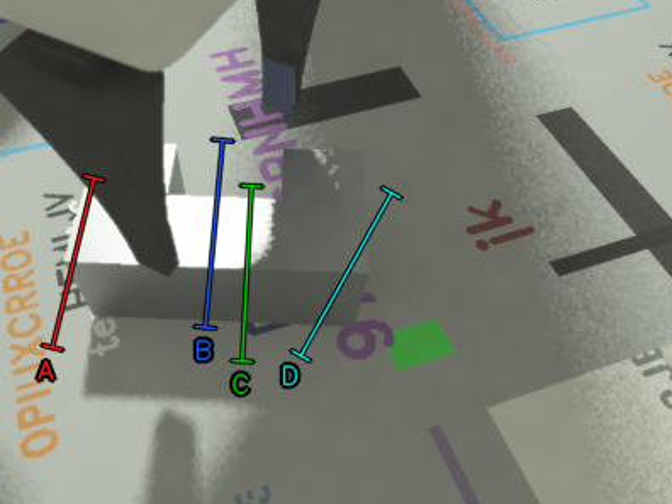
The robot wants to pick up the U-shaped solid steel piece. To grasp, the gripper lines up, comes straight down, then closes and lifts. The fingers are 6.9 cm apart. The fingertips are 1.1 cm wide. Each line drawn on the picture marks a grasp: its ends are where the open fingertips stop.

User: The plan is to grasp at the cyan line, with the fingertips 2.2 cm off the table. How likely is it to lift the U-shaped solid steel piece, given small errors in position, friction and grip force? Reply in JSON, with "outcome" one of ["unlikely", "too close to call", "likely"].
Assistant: {"outcome": "unlikely"}
